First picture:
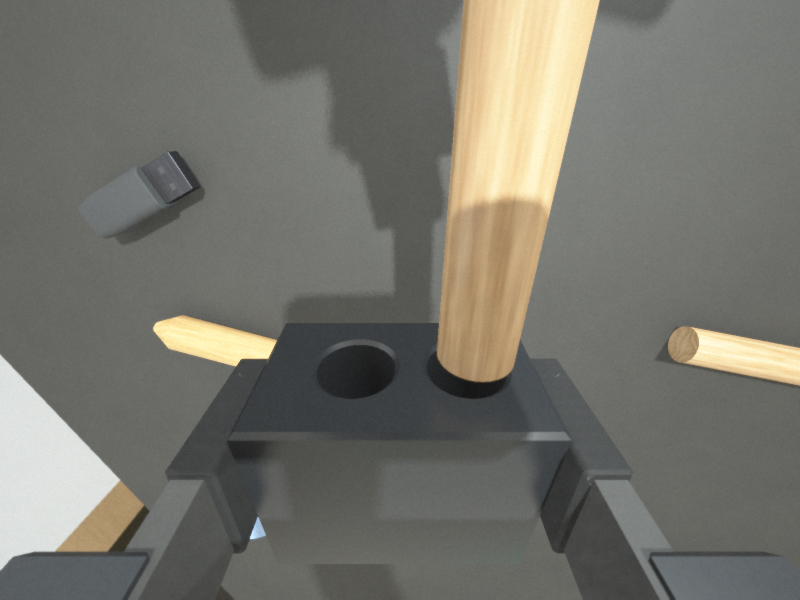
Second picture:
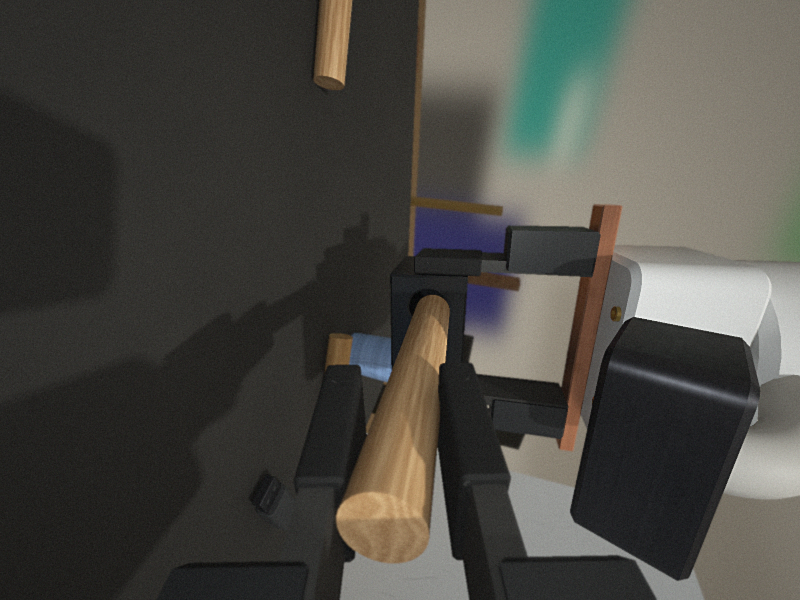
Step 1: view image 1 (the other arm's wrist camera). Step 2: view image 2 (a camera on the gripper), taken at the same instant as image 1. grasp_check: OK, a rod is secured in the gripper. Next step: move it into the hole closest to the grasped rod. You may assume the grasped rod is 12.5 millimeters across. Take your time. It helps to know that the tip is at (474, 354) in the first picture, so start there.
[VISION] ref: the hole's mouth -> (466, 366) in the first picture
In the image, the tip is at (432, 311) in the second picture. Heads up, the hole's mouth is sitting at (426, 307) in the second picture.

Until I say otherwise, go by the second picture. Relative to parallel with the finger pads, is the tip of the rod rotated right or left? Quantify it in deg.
Right, 10°

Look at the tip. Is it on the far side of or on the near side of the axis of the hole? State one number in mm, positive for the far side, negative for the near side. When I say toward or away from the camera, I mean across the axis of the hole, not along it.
-1

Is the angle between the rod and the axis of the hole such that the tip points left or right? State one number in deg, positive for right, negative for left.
0
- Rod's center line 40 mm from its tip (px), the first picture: (520, 55)
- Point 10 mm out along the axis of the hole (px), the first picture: (472, 319)
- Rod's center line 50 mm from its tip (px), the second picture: (416, 382)
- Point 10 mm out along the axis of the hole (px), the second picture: (424, 316)
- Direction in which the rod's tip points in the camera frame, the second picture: [0.17, -0.32, 0.93]
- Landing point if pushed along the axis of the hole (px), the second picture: (433, 306)
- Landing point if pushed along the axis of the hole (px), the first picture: (471, 376)
